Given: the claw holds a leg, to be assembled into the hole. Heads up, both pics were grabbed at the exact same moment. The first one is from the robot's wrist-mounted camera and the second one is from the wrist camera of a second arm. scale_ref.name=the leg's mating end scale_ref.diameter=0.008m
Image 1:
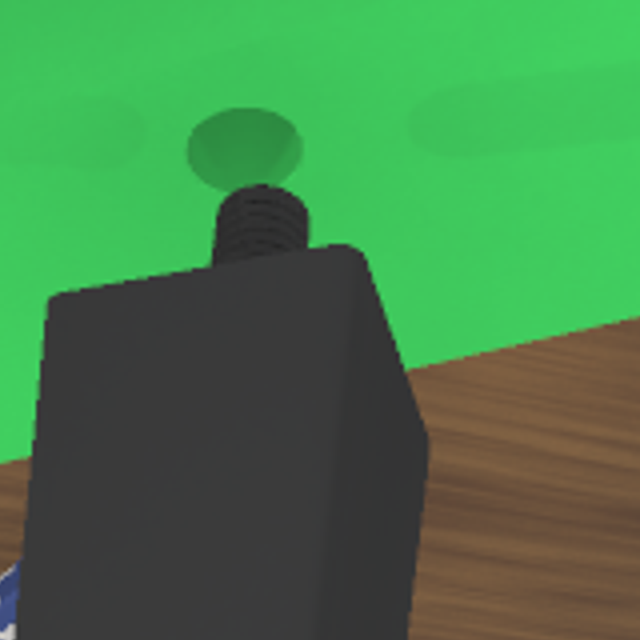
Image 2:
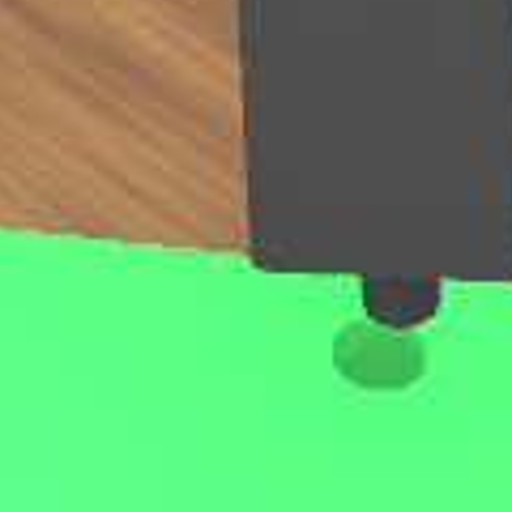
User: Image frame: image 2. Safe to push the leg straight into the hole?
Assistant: Not yet. Swing the leg's rear end 5 deg right and 4 deg to the near side, pivoting on its tip. Move the leg 1.8 mm left. Then push it straight in.
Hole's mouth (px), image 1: x=244, y=154
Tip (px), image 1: x=263, y=218
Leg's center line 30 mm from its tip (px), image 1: x=227, y=541
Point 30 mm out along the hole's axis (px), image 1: x=248, y=475
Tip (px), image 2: x=401, y=301
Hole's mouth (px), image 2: x=380, y=351
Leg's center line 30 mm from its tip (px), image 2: x=388, y=65
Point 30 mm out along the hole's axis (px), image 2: x=394, y=137
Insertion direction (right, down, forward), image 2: [0.01, 0.79, 0.62]
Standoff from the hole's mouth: 7.1 mm
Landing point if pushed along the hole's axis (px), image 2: x=398, y=349
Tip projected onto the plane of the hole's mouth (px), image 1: x=262, y=144

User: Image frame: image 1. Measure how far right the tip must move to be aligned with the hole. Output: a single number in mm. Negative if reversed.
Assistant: -1.5

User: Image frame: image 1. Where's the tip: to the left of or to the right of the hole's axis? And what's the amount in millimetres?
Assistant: Right, 1.5 mm
